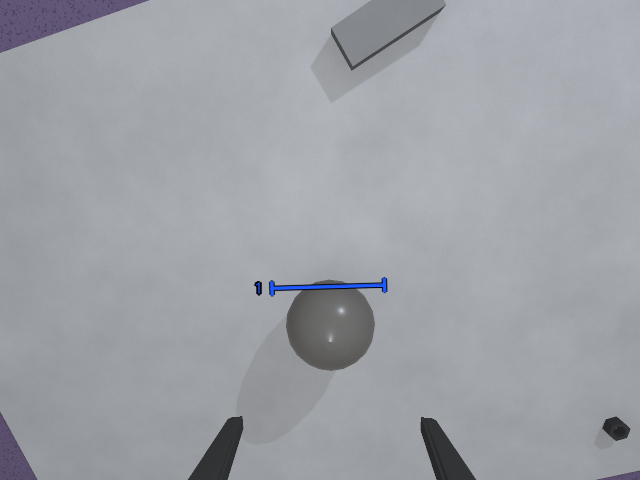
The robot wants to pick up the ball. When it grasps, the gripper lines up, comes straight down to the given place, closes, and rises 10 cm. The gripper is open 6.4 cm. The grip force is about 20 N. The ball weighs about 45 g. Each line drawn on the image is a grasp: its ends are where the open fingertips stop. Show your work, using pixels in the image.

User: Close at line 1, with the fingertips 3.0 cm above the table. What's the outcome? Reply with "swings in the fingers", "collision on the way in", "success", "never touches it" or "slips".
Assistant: Open fingertips: [272, 288] and [384, 285]
Way in: clear.
The fingers overlap it by 1.0 cm from their tips.
They meet a corner or a slope.
That's too steep for friction to hold.
Answer: slips
